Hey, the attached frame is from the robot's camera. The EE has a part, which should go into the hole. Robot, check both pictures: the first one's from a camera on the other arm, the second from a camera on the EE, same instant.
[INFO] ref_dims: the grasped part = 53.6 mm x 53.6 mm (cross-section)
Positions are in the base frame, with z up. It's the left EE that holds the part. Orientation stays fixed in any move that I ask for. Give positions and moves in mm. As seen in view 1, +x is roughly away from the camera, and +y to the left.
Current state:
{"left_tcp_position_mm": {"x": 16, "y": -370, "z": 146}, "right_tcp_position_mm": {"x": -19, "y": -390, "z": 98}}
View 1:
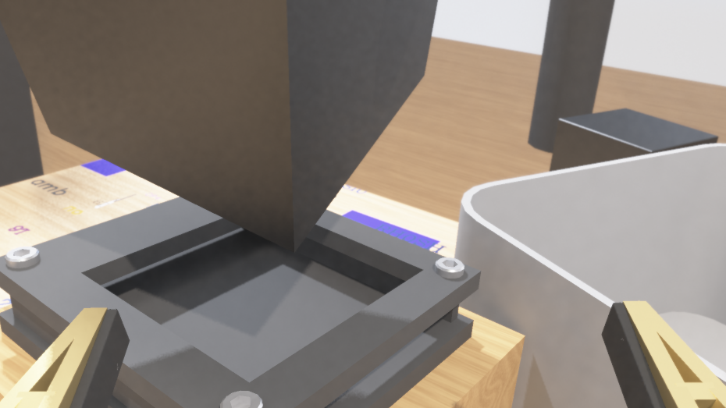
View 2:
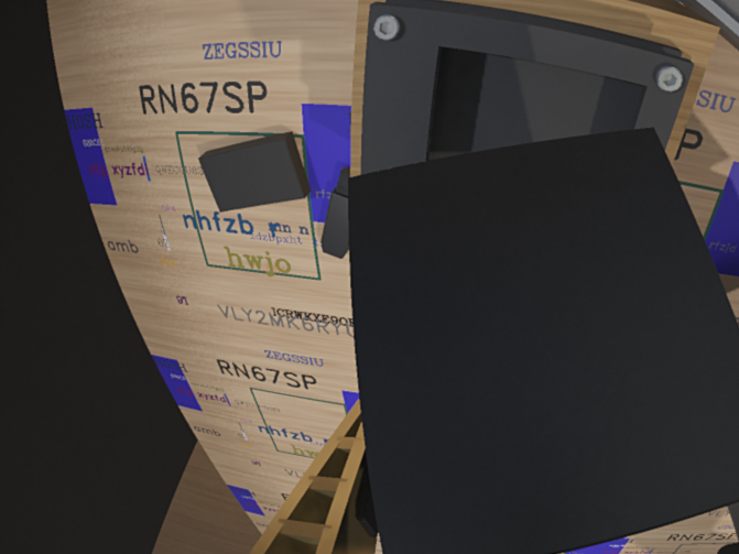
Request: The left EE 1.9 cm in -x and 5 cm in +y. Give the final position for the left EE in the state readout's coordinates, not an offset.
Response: {"x": -3, "y": -320, "z": 146}
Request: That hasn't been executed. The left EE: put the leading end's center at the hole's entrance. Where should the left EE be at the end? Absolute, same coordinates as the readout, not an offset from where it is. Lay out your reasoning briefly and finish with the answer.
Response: Now at {"x": 16, "y": -370, "z": 146}
Move by {"x": -1, "y": -1, "z": -39}
x: 16 - 1 = 15
y: -370 - 1 = -371
z: 146 - 39 = 107
Final answer: {"x": 15, "y": -371, "z": 107}
